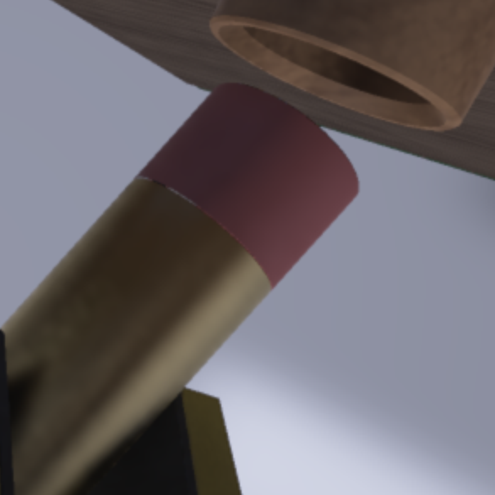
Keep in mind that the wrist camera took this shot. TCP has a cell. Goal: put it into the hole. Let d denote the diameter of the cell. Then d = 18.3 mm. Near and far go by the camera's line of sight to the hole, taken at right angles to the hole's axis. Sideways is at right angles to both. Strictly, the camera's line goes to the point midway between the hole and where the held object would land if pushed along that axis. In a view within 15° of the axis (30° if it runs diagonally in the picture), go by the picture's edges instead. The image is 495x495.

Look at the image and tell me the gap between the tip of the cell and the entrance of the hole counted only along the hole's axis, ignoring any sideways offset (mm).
7.4 mm
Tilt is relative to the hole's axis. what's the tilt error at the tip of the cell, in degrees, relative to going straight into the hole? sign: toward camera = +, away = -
-14°
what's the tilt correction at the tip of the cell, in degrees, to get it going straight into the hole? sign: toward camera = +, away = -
+14°
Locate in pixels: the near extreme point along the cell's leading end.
[306, 112]
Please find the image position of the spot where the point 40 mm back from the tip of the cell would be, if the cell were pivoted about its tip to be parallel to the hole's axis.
[108, 461]
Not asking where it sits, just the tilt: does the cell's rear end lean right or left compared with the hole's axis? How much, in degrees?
left, 13 deg
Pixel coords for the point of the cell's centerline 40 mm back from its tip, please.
[31, 422]
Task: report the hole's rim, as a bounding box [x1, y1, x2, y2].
[234, 32, 426, 119]
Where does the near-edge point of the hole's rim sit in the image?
[337, 57]
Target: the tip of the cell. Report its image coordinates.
[285, 140]
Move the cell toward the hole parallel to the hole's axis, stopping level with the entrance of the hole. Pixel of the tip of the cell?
[320, 75]
